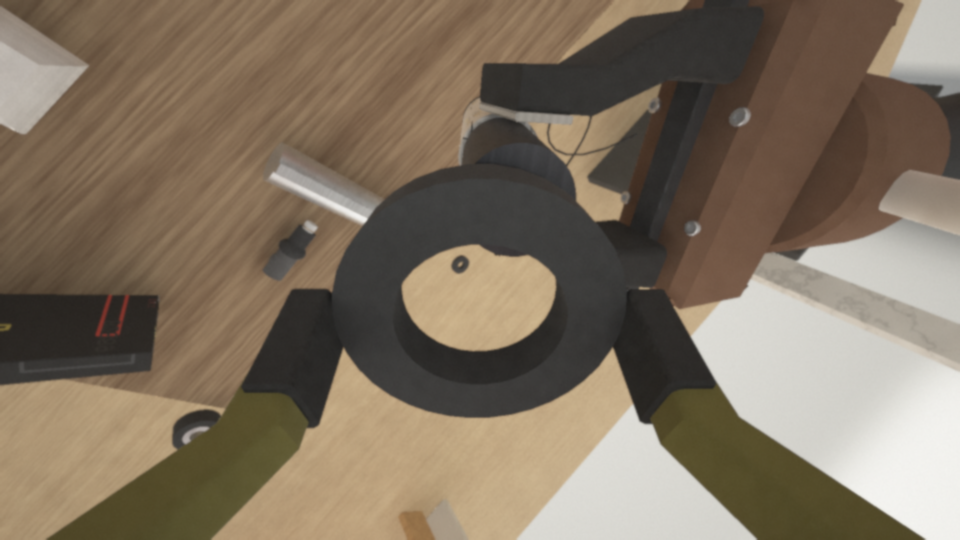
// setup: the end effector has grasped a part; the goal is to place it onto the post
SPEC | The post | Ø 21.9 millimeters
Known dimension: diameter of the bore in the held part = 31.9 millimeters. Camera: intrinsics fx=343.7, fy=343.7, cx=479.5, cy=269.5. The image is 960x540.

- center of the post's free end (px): (517, 204)
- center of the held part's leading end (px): (479, 293)
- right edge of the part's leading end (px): (606, 273)
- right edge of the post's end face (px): (576, 194)
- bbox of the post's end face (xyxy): [458, 143, 576, 256]
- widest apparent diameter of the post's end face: 119 px
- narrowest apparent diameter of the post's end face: 111 px
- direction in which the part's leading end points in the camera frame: [-0.03, -0.49, 0.87]
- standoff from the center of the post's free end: 1 mm
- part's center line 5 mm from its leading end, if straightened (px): (479, 307)
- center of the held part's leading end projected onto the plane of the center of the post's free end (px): (479, 289)
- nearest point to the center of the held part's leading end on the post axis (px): (518, 207)

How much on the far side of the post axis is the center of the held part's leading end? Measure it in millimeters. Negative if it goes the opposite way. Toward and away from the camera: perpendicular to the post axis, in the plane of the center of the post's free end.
17

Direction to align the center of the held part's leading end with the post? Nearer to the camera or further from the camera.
nearer

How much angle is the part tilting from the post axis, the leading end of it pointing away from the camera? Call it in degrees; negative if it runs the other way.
0
